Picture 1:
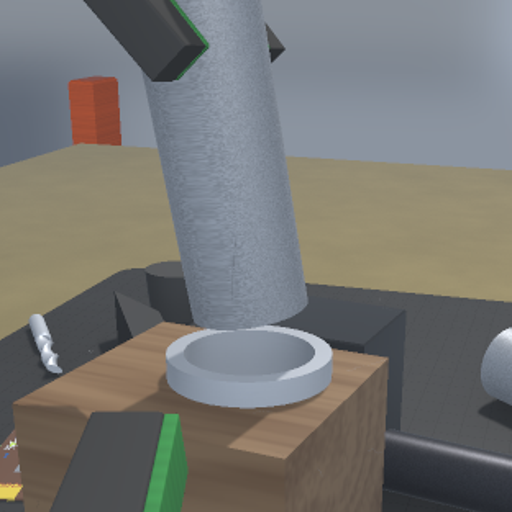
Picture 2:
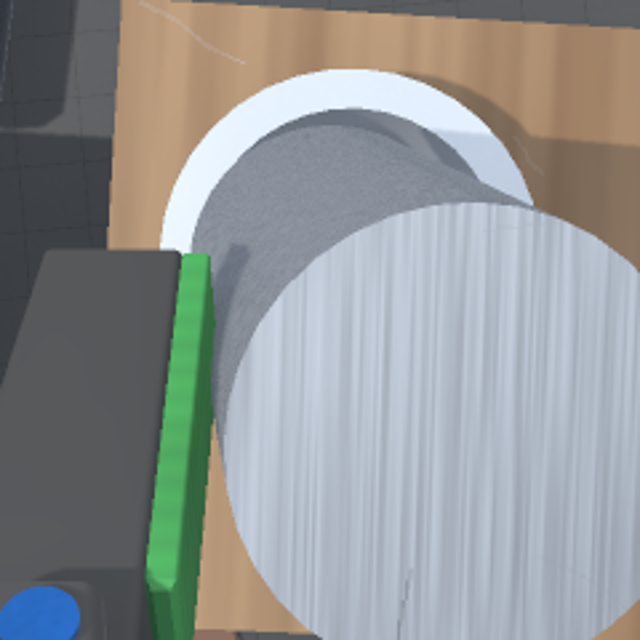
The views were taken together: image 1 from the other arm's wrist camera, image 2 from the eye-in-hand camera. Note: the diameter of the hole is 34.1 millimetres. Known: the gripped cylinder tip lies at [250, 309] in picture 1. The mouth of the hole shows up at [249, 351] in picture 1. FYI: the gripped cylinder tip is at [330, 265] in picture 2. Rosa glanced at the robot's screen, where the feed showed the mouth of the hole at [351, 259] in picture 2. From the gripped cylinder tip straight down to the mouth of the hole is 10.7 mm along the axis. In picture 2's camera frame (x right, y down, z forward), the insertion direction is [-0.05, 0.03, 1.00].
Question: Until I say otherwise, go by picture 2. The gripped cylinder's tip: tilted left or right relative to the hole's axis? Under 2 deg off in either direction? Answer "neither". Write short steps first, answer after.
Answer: Tip at [330, 265]
50 mm back along its center line: [395, 350]
If it were straight, that would be at [348, 262]
The difference has a component of 47.3 px right
At about 12.68 px/mm, that's 47.3 / 12.68 = 3.7 mm
Its back end leans asin(3.7 / 50) = 4° that way, so its tip points left
So: Left
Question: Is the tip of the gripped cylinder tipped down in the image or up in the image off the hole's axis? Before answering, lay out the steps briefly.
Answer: Tip at [330, 265]
50 mm back along its center line: [395, 350]
If it were straight, that would be at [348, 262]
The difference has a component of 88.0 px down in the image
At about 12.71 px/mm, that's 88.0 / 12.71 = 6.9 mm
Its back end leans asin(6.9 / 50) = 8° that way, so its tip points up in the image
So: Up
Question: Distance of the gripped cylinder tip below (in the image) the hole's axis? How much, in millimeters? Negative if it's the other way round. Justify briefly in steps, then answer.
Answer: Tip at [330, 265], hole at [351, 259]
Gap along the axis ≈ 10.7 mm
Pushed straight in, it lands at [327, 266]
Its miss has a component of 6.8 px down in the image
Scale that way ≈ 8.9 px/mm
Offset = 6.8 / 8.9 = 0.8 mm
So: 0.8
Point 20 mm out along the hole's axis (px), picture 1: [248, 277]
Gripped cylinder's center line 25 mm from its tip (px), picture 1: [233, 214]
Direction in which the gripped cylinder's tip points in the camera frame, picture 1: [0.13, 0.90, 0.41]
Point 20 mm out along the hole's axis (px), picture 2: [359, 257]
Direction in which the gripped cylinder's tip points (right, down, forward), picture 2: [-0.13, -0.11, 0.99]
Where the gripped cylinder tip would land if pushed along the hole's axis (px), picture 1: [251, 347]
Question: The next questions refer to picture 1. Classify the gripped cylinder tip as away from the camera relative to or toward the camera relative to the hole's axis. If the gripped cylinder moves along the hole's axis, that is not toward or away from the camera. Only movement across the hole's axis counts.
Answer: Away
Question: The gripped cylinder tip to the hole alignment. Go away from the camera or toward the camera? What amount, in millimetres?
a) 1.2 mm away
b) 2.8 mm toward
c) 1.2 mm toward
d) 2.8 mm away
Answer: b
